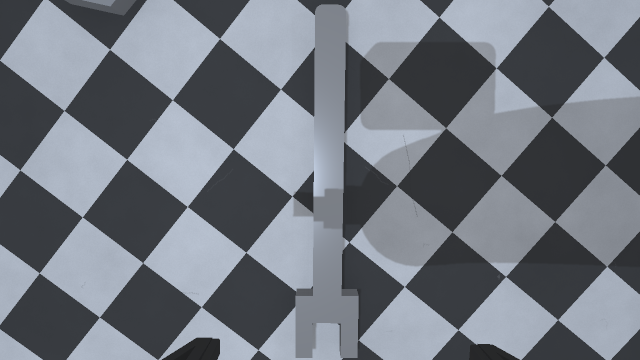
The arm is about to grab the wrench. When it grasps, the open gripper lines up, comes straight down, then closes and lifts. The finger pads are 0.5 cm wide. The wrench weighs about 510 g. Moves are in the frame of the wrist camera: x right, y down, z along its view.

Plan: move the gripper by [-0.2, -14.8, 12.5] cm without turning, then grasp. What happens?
It swings in the fingers, since they grip too far from its center of mass.

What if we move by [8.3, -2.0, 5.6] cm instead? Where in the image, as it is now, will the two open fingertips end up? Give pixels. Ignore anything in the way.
[442, 239] and [596, 244]

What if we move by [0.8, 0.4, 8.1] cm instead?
[282, 275] and [415, 278]

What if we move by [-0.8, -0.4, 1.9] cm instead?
[213, 306] and [420, 311]

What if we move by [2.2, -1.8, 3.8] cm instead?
[304, 251] and [480, 256]

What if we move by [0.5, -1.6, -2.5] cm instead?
[207, 330] and [547, 338]

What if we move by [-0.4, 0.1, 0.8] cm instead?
[215, 336] and [443, 341]
